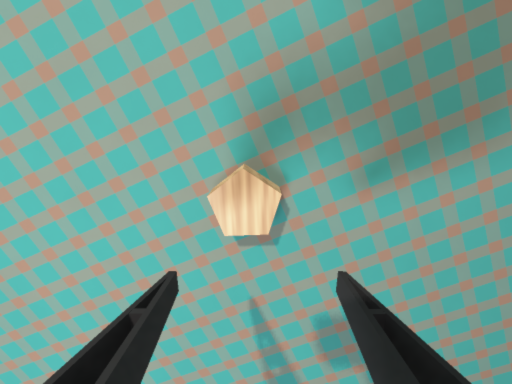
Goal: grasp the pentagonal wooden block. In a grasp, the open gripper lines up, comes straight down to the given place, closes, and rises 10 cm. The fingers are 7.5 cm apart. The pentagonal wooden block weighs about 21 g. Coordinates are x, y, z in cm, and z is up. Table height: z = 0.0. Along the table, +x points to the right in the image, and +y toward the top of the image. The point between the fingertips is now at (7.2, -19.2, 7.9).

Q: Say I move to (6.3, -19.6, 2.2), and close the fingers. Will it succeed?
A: No.

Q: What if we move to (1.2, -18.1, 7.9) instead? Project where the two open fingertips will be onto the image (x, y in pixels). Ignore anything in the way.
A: (46, 260) and (209, 260)

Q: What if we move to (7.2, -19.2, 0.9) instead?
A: (207, 221) and (306, 221)

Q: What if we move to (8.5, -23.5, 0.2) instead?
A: (228, 264) and (317, 264)

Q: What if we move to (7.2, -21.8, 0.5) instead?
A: (210, 249) and (303, 249)
